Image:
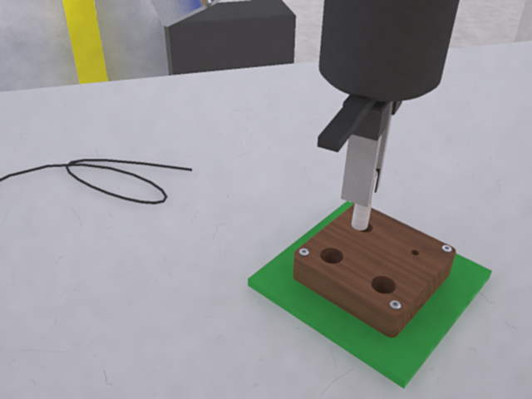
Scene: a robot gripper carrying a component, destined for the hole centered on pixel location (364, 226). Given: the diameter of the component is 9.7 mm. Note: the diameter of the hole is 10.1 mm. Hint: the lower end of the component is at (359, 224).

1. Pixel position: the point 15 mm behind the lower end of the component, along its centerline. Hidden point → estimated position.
(362, 206)
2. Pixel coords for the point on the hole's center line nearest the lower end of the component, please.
(367, 212)
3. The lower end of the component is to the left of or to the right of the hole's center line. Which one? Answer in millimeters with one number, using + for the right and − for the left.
-3
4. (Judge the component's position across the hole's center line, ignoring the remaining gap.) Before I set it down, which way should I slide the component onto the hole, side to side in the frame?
Right
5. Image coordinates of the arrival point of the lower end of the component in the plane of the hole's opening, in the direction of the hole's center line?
(357, 239)
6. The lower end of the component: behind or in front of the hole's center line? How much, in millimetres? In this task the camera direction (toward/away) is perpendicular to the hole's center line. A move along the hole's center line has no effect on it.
In front, 13 mm
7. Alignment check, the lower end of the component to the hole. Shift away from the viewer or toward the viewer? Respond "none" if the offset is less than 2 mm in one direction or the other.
Away
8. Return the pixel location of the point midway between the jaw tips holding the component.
(360, 194)
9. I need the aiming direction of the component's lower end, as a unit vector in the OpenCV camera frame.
[-0.02, 0.74, 0.67]
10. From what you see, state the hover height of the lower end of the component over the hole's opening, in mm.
12 mm
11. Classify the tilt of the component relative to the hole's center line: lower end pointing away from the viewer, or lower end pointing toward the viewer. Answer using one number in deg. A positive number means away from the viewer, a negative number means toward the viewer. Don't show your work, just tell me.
5
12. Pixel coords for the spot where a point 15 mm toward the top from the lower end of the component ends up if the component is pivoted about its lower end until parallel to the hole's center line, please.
(362, 205)
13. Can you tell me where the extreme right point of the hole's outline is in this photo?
(372, 228)
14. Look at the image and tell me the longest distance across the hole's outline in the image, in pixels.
16 px
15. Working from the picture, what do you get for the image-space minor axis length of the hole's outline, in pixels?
10 px
